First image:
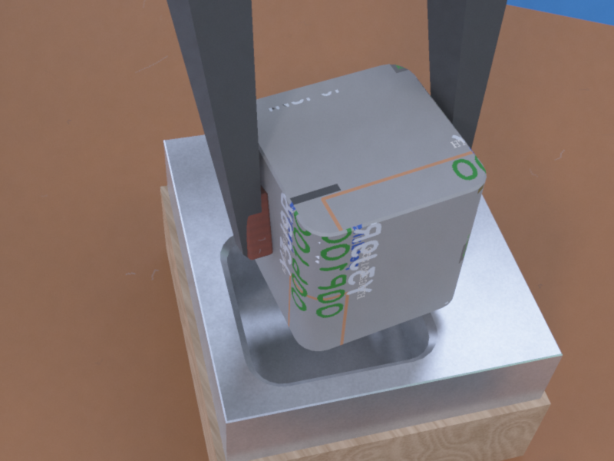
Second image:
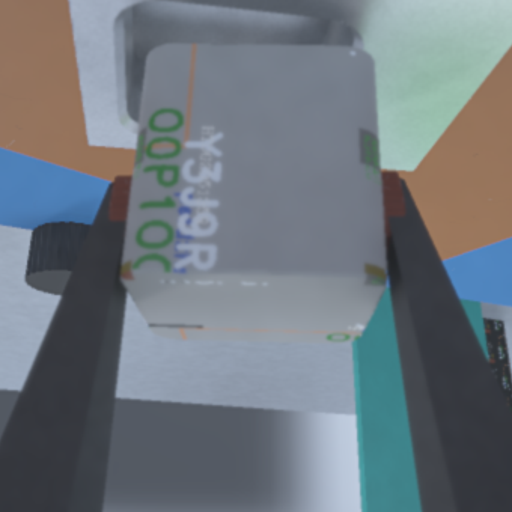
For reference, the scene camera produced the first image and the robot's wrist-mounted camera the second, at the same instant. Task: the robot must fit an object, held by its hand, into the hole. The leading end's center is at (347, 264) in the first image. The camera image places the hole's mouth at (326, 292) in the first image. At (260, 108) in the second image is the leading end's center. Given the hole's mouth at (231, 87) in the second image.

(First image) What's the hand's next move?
Turn the object 9° clockwise, as seen from its back end. Move the object 4.9 mm left and 5.4 mm closer to the camera. Then guide it straight in.
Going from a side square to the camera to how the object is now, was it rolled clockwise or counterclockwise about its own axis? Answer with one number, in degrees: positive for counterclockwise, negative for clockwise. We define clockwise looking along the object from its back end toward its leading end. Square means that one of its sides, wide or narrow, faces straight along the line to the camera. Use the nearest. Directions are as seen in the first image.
31
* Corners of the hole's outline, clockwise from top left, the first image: (222, 239), (383, 213), (438, 350), (259, 385)
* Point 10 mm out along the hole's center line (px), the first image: (328, 271)
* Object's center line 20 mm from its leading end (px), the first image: (352, 218)
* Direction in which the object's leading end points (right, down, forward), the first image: [-0.03, 0.63, 0.77]
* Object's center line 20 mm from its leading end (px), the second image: (258, 186)
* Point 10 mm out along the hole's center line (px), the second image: (230, 123)
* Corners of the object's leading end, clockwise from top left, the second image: (145, 42), (376, 46), (349, 159), (172, 156)
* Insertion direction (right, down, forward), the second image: [0.00, -0.91, 0.42]
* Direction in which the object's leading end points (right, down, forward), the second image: [0.03, -0.91, 0.42]
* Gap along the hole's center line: 7.5 mm
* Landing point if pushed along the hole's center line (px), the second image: (260, 82)
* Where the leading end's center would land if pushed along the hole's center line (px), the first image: (345, 279)
